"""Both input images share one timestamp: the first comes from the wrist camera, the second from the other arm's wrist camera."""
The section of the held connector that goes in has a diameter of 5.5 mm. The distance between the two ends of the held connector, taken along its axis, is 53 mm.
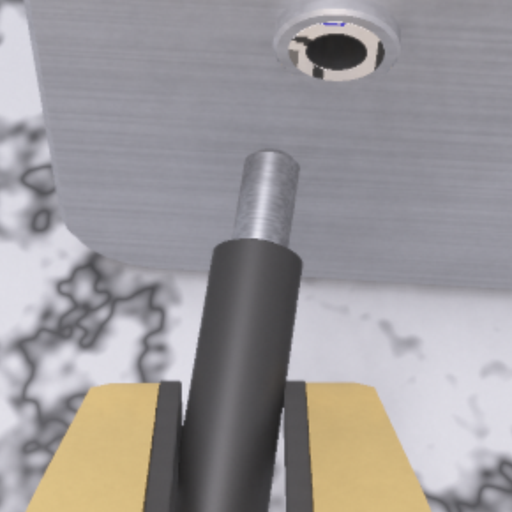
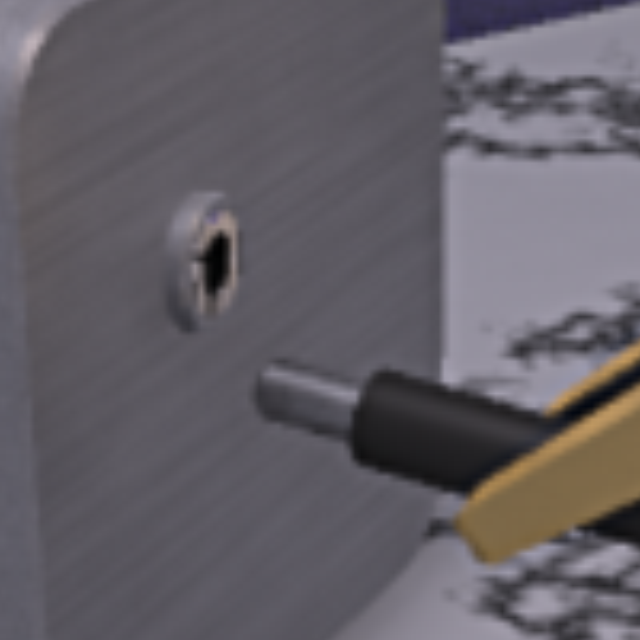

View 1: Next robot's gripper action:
Tilt the held connector's back end 5 degrees right and 5 degrees to the near side, pivoting on its leading end. Shift the held connector 5.6 mm right and 8.2 mm to the near side. Then push it straight in.
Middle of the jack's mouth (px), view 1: [336, 52]
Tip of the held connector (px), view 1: [273, 158]
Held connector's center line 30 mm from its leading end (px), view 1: [227, 450]
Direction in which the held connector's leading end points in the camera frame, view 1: [0.14, -0.88, 0.46]
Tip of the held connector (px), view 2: [264, 386]
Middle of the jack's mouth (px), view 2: [216, 264]
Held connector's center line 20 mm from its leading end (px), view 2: [466, 444]
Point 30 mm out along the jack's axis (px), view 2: [532, 310]
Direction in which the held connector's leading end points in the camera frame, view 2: [-0.86, -0.31, 0.40]
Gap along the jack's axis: 7.2 mm
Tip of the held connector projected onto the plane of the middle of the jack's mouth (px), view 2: [191, 374]
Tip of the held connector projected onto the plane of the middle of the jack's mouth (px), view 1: [276, 98]

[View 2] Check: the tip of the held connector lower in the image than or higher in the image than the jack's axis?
Lower
